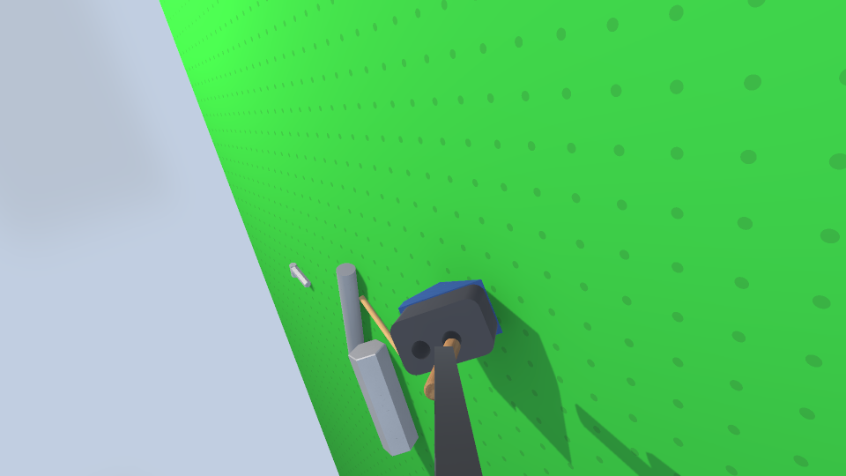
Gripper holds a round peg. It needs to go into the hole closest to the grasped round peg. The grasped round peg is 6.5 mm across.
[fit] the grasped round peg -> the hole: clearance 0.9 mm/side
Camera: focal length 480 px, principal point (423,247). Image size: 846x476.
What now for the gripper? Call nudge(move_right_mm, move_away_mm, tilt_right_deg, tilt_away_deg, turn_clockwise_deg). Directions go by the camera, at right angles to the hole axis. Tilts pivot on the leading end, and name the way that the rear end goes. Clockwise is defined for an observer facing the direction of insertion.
nudge(-1.1, 1.6, 0, 4, 0)

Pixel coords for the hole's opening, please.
(451,340)

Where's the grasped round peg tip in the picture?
(452,345)

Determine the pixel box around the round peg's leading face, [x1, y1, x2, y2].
[446, 339, 458, 351]

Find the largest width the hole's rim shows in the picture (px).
20 px

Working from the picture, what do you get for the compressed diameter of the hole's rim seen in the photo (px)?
18 px

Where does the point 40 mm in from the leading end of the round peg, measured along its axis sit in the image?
(435,387)

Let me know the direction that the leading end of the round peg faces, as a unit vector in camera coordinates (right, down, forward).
[0.19, -0.13, 0.97]

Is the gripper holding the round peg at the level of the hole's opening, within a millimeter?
no

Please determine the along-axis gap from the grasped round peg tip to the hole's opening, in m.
0.0078 m

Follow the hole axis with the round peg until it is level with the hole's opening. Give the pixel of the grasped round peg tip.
(455,338)

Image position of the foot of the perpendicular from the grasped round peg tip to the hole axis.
(448,347)

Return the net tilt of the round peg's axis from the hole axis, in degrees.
4.3 degrees
